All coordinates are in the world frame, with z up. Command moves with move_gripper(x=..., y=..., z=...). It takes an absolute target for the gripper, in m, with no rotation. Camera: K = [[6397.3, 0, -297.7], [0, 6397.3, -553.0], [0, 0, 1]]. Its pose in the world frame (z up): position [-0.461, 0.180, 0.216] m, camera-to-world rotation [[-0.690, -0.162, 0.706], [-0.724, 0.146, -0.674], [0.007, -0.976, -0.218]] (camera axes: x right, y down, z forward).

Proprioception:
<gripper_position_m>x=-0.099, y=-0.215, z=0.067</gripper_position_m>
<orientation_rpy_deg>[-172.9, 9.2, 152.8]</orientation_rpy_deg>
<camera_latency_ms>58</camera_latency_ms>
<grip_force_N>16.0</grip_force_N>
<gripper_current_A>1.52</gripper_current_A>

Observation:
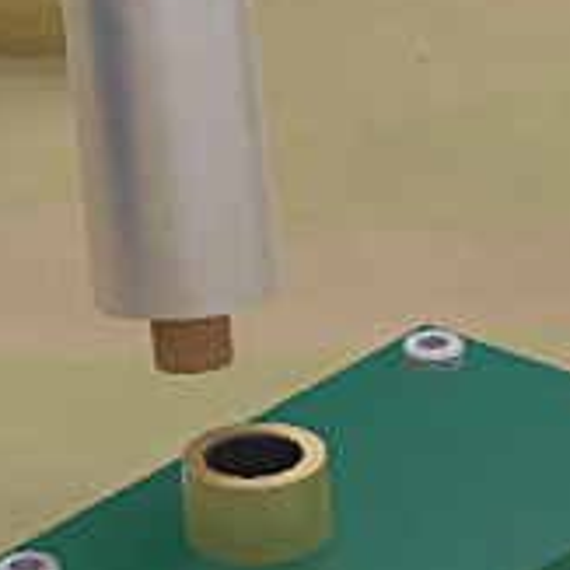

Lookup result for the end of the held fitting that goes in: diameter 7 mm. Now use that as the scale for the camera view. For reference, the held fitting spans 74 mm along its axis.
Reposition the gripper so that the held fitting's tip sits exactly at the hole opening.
move_gripper(x=-0.111, y=-0.209, z=0.064)

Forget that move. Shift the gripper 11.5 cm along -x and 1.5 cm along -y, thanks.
move_gripper(x=-0.214, y=-0.230, z=0.067)

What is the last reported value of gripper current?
1.52 A
